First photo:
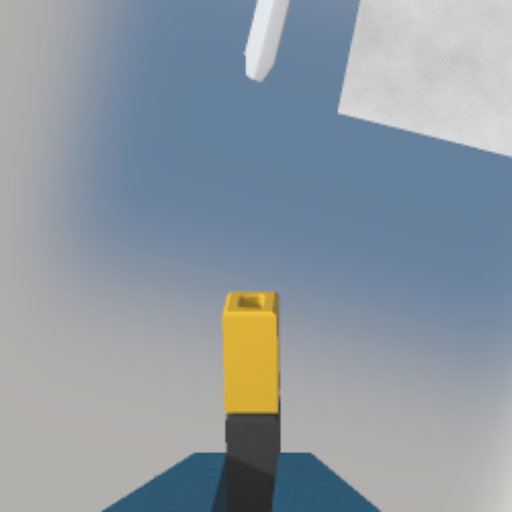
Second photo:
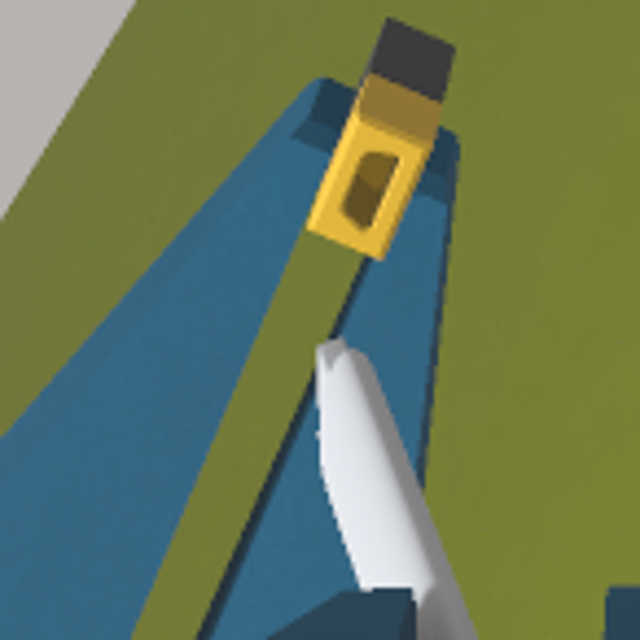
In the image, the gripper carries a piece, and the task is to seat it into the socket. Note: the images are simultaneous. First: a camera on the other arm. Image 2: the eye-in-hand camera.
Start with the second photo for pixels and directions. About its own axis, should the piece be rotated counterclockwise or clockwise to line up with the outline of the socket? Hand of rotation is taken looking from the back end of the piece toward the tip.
Clockwise

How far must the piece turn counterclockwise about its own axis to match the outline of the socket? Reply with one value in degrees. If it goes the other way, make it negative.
-22

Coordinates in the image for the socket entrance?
(369, 188)

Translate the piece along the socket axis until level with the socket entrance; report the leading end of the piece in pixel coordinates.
(357, 248)

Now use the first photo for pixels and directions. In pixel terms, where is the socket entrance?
(251, 301)

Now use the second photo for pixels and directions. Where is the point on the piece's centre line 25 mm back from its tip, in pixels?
(404, 581)

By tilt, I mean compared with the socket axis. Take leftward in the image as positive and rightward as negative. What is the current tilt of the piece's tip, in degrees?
15°

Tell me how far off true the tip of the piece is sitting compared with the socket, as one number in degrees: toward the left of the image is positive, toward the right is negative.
15°

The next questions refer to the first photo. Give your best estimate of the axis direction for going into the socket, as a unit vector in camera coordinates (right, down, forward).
[-0.01, 0.93, 0.37]

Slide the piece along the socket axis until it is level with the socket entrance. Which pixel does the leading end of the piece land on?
(257, 311)

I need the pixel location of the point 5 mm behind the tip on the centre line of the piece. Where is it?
(267, 20)

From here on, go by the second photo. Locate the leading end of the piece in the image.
(325, 361)

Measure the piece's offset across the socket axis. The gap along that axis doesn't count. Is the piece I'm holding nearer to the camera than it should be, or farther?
It's farther than it should be.

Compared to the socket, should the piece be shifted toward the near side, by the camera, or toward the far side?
Toward the near side, 3.8 mm.

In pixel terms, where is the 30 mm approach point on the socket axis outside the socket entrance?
(322, 351)

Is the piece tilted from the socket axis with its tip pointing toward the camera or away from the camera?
Toward

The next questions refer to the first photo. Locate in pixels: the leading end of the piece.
(253, 77)
